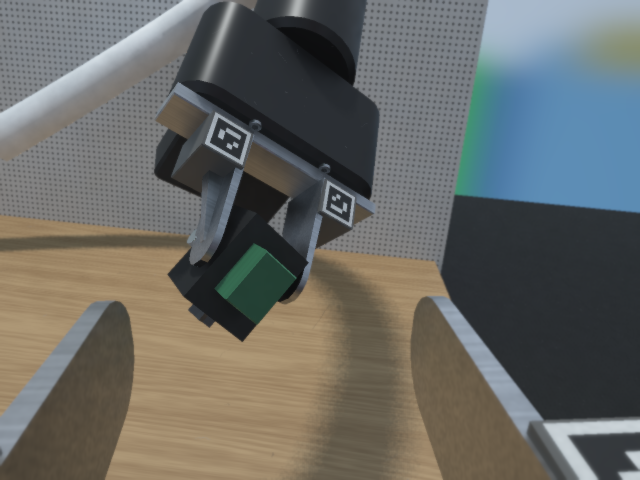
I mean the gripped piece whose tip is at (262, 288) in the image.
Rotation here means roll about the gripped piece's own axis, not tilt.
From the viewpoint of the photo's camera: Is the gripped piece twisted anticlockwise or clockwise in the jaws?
Clockwise
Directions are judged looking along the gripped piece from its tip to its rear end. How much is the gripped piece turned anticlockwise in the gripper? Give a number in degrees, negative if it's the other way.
-15
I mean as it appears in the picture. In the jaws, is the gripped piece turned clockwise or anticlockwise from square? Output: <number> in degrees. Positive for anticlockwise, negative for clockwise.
-15
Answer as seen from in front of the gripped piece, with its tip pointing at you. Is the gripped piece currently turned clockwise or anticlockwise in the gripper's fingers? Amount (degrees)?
Clockwise, 15°
